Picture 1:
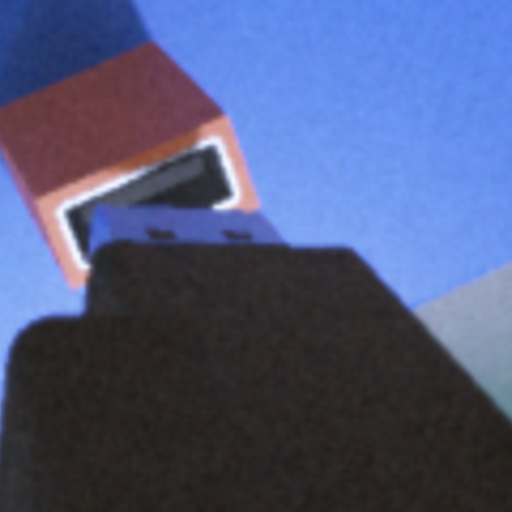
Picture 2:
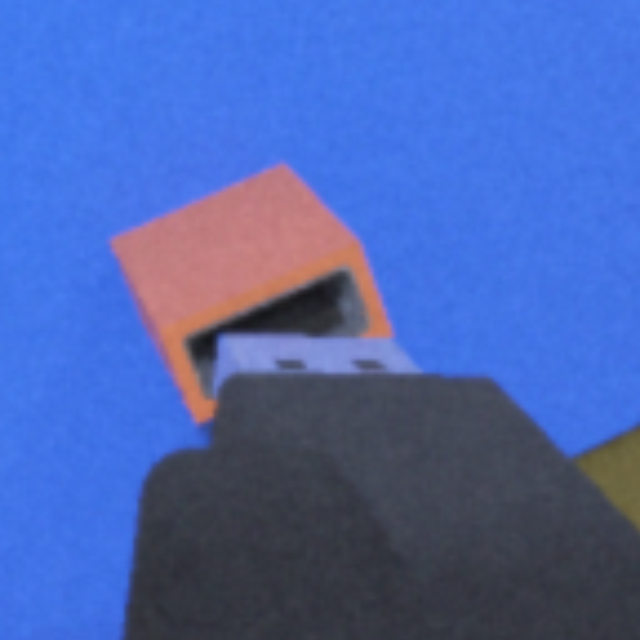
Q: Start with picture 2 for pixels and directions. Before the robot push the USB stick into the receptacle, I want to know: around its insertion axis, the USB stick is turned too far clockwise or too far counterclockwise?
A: Too far clockwise

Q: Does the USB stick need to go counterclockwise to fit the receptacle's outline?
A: Yes

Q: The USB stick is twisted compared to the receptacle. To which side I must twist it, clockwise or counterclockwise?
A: Counterclockwise
